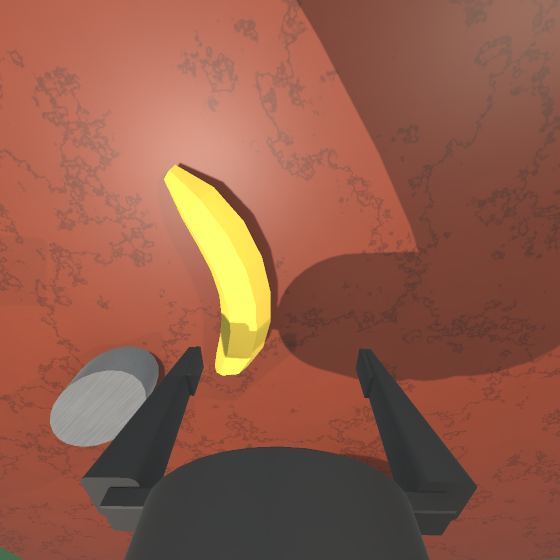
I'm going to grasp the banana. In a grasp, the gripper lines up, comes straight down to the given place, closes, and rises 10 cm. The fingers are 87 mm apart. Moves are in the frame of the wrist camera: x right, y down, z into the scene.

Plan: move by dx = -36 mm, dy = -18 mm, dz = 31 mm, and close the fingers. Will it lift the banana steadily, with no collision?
Yes.

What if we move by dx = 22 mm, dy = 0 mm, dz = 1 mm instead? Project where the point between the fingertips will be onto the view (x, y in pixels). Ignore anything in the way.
(318, 356)

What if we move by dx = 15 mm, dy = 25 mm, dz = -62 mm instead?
(322, 483)
